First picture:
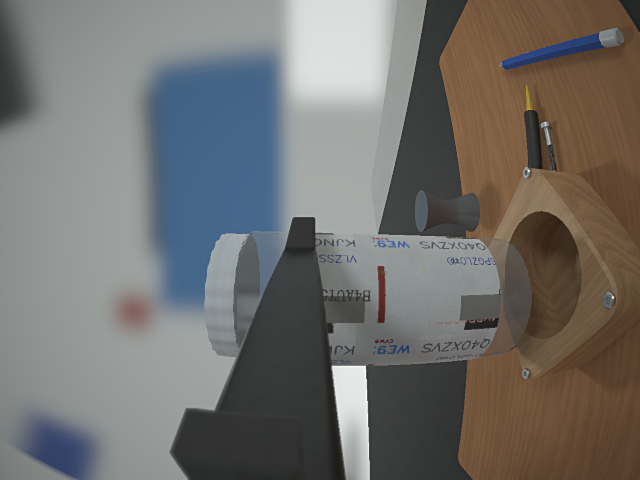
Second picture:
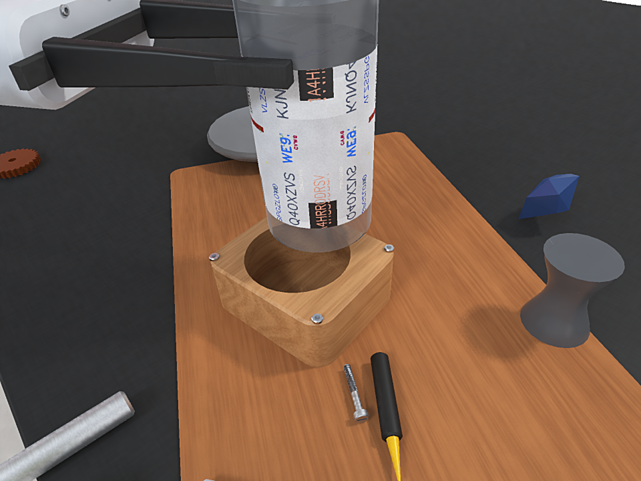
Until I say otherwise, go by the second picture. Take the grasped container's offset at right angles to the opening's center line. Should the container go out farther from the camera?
No
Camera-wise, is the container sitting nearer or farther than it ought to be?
farther
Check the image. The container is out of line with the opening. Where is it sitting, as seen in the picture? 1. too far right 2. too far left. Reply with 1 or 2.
1
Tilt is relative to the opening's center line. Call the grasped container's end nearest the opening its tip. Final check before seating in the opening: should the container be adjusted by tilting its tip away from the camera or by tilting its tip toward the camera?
It should be adjusted by tilting its tip 2° toward the camera.
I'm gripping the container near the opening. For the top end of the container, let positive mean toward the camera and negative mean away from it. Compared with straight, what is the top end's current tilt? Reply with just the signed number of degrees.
2
